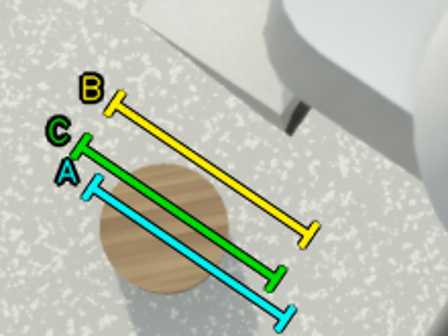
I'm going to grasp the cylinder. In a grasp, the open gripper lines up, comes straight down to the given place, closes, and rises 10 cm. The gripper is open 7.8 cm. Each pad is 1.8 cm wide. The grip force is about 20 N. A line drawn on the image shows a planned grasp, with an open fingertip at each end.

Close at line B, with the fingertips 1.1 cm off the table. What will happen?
It slips out as the fingers close.
